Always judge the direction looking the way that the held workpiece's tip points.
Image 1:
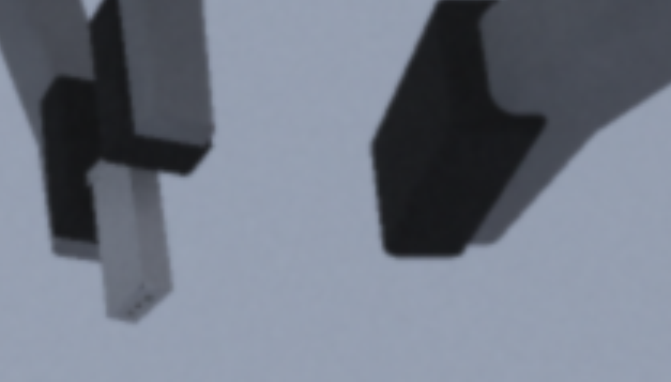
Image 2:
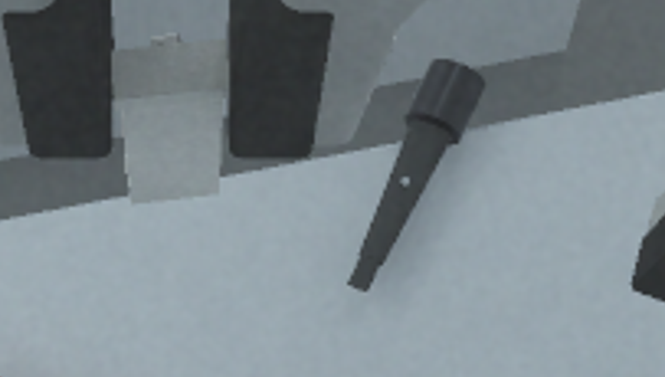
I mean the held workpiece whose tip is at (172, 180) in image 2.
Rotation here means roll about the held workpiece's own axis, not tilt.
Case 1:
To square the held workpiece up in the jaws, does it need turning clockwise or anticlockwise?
Clockwise
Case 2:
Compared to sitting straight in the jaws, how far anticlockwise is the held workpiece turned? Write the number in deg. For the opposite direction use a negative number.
7
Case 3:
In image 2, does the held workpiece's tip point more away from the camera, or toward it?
Away
